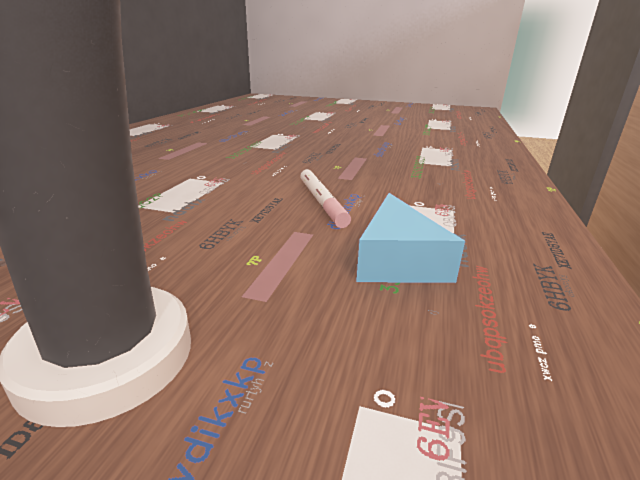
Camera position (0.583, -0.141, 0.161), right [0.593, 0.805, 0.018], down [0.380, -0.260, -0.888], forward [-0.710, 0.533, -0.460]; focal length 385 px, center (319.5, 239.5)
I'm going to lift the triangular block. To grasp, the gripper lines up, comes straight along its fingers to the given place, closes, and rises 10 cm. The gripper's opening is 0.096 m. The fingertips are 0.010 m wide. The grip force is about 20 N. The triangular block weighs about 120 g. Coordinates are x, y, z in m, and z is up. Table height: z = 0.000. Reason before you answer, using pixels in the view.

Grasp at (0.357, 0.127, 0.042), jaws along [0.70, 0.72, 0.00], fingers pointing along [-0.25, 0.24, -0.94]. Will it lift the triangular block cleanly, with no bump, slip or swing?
Open fingertips: (354, 182) and (458, 189)
Their height above the table: 0.042 m
Way in: clear.
Between the pads: nothing. They close 0.013 m to the side of it.
Answer: No.
